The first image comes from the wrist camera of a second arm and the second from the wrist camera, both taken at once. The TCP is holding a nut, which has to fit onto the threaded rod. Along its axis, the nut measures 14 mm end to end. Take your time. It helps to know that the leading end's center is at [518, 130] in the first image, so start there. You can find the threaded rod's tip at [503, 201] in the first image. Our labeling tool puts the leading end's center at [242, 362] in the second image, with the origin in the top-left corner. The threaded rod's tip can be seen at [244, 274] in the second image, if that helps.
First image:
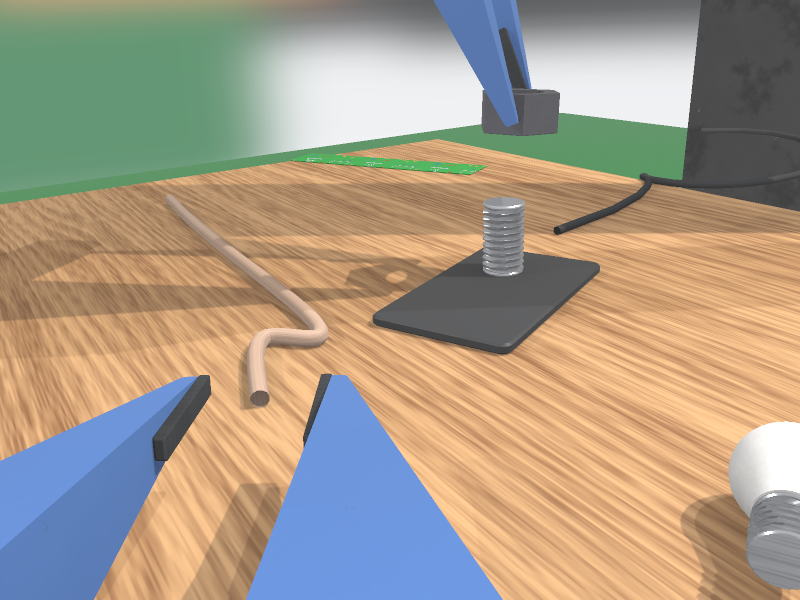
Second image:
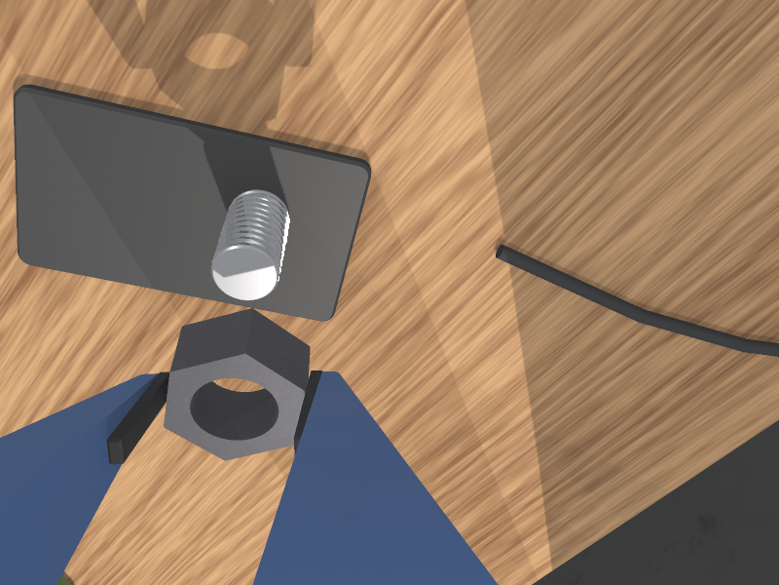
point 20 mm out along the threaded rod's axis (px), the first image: [504, 147]
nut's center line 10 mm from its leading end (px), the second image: [236, 396]
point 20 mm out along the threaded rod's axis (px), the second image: [231, 329]
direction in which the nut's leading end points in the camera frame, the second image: [-0.04, -0.60, 0.80]
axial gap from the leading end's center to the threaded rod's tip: 25.6 mm
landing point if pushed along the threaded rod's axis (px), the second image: [257, 290]
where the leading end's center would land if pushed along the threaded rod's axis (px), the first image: [516, 200]

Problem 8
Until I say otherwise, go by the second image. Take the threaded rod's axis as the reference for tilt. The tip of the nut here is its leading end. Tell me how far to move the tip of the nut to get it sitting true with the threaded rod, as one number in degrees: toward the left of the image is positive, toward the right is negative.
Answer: -2°

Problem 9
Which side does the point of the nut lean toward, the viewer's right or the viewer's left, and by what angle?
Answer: The viewer's left, 2°

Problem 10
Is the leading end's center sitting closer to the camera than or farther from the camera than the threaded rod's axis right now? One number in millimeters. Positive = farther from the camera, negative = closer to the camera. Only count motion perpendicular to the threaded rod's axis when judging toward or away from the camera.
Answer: 3.4

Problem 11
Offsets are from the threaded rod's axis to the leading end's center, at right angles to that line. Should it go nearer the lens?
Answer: Yes
